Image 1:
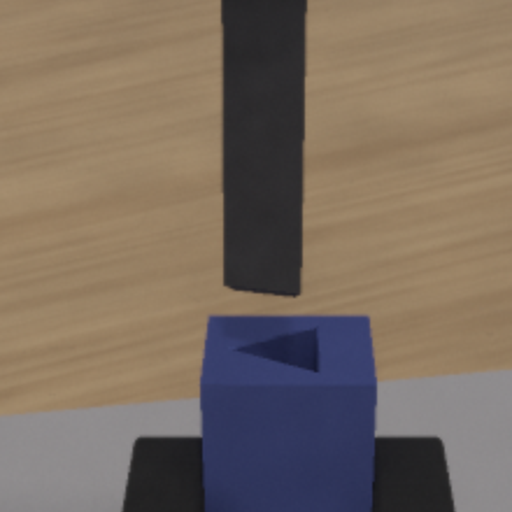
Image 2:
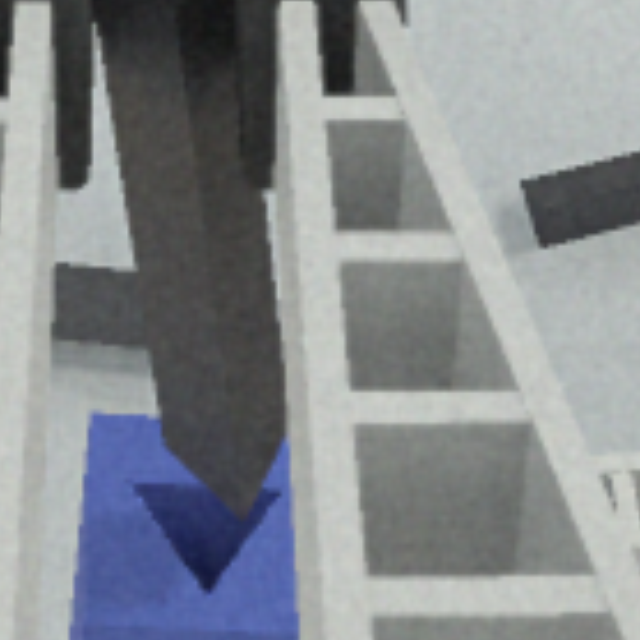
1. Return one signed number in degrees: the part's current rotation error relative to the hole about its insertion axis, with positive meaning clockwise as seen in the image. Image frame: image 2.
-6.7

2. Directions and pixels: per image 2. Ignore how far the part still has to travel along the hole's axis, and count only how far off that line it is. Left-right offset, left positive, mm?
-1.2 mm

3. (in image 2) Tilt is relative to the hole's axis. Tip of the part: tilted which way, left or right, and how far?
10.9° to the right

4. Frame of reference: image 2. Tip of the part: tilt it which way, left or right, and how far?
10.9° to the left

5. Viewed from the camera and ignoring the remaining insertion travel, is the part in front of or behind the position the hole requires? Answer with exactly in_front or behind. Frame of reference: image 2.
in_front
